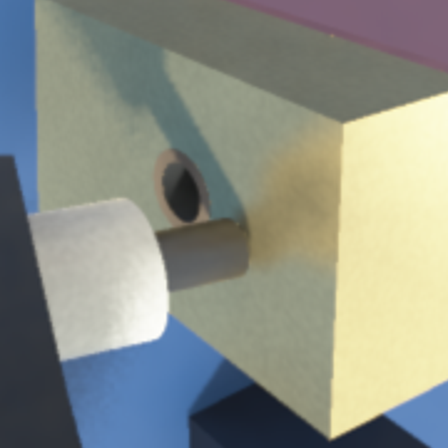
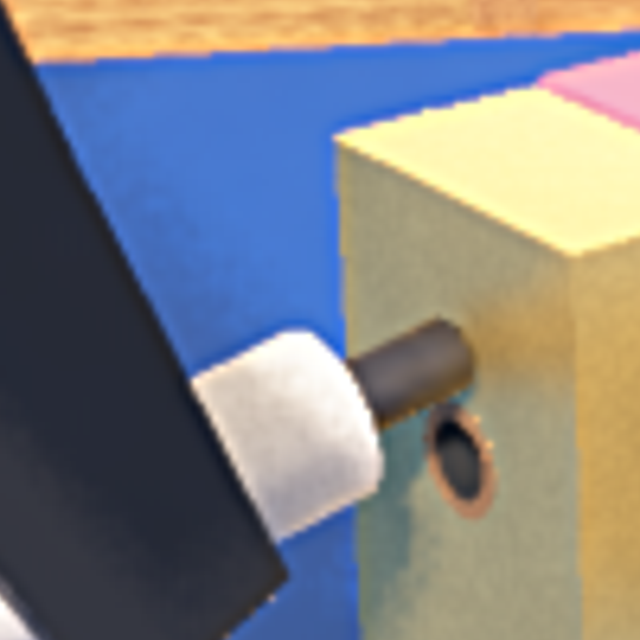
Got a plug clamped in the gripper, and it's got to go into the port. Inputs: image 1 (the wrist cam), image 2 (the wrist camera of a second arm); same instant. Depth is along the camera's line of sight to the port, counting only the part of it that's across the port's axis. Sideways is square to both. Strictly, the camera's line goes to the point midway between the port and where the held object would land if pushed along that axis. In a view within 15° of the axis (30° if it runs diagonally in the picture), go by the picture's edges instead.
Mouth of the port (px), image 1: [180, 192]
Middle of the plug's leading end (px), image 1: [240, 245]
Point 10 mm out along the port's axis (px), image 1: [100, 217]
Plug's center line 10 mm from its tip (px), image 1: [145, 265]
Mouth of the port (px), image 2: [459, 459]
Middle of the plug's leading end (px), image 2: [459, 348]
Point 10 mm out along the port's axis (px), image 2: [339, 498]
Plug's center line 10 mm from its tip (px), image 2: [340, 407]
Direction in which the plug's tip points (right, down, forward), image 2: [0.74, -0.41, 0.54]
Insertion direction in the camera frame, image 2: [0.74, -0.24, 0.62]
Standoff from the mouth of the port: 0.5 mm
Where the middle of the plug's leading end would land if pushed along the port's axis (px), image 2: [465, 346]
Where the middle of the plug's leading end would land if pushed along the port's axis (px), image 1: [244, 244]
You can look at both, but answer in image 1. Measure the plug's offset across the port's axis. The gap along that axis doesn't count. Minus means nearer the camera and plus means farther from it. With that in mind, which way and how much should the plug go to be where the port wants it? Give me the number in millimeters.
+6.9 mm
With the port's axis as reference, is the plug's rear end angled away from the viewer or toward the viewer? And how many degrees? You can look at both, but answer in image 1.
Away, 8 degrees
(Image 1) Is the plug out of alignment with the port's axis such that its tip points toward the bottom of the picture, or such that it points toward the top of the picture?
Down
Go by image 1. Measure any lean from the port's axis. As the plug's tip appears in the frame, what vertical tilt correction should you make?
Tip tilted up
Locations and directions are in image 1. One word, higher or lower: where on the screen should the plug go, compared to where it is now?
higher
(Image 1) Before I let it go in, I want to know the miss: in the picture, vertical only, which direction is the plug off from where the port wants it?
Down
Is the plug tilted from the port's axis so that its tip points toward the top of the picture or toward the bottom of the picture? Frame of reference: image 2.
Up
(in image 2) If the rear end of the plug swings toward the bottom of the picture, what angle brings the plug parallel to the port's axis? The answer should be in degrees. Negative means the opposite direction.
-9
